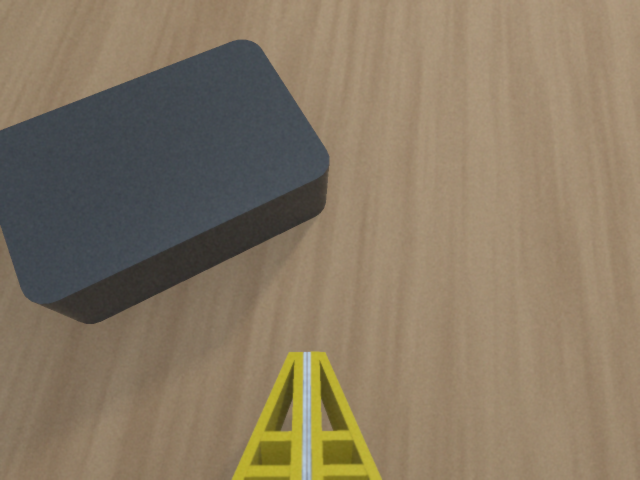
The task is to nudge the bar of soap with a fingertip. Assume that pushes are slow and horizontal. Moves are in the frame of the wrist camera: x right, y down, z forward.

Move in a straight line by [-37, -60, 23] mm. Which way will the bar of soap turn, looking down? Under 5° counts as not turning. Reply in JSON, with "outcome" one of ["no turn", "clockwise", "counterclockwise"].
{"outcome": "counterclockwise"}

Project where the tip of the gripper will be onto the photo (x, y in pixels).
[194, 160]

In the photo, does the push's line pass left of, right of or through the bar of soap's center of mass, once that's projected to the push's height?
Right of it
